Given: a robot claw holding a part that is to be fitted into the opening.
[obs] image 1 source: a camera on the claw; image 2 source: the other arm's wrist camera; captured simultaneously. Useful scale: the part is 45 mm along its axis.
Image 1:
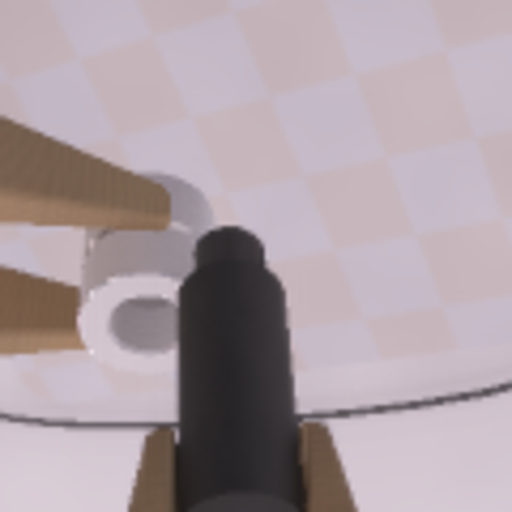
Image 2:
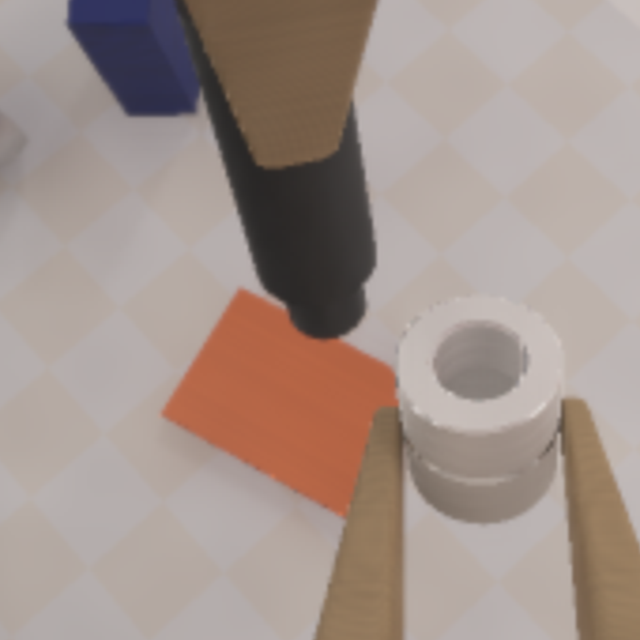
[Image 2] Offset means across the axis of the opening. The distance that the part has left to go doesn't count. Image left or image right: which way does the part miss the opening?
Image left
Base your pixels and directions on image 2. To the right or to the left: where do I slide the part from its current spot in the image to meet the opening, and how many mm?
To the right, 16.7 mm
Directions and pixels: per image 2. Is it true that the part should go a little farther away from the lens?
No
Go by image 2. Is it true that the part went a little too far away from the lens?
Yes
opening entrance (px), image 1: [148, 326]
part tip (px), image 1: [228, 252]
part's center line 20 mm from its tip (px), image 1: [234, 362]
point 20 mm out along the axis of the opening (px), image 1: [145, 433]
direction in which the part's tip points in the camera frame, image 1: [-0.03, -0.71, 0.70]
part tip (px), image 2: [328, 310]
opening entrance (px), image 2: [478, 359]
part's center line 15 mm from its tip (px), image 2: [308, 224]
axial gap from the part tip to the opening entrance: 2.2 mm
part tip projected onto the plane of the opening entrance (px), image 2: [330, 321]
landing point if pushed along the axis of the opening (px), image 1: [228, 241]
